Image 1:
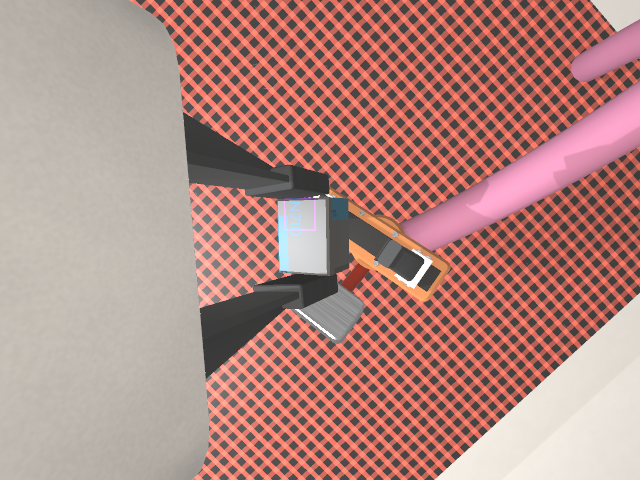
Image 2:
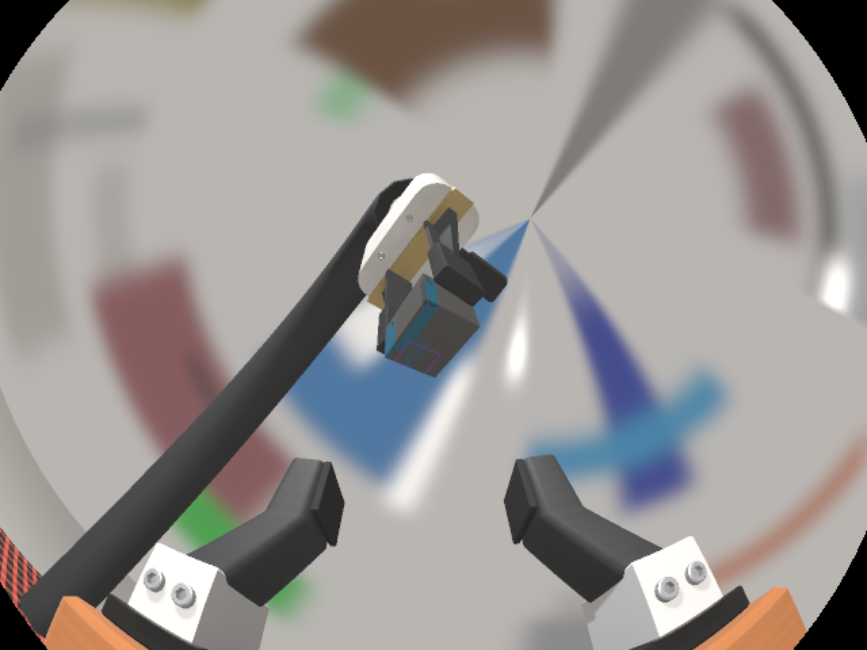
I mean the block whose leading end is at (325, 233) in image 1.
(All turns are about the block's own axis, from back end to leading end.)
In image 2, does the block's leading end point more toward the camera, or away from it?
toward
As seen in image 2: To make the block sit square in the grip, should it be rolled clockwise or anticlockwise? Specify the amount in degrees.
5 degrees clockwise
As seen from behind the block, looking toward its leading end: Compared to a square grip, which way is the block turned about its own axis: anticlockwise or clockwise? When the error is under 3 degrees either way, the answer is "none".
clockwise
